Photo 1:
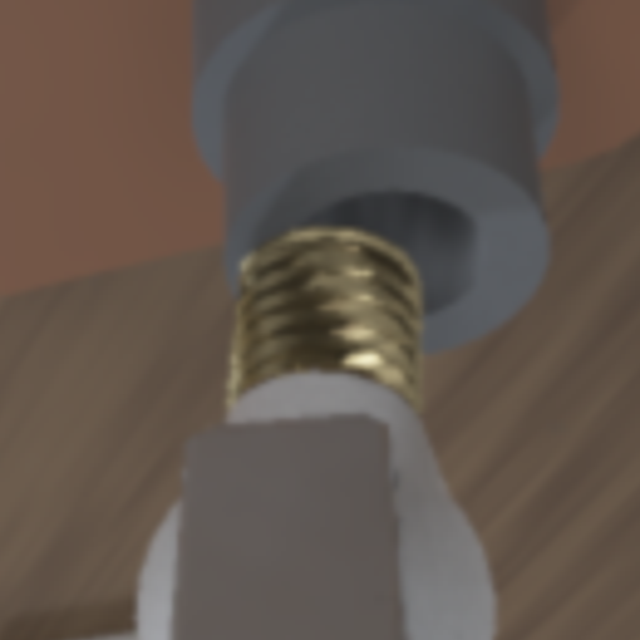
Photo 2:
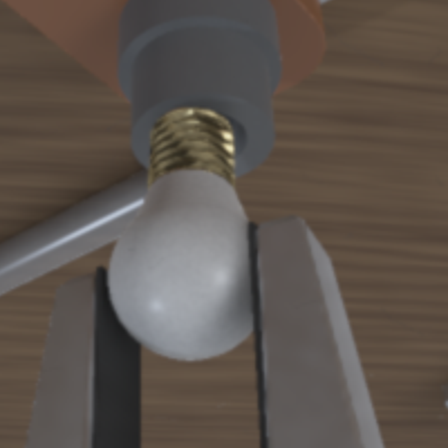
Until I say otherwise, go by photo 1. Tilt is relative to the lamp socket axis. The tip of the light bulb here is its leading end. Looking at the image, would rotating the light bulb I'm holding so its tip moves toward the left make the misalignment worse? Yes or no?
No

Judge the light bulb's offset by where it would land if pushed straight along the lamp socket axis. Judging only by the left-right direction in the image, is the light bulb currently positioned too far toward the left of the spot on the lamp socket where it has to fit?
Yes

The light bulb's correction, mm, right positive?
3.7 mm

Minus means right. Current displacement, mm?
3.7 mm
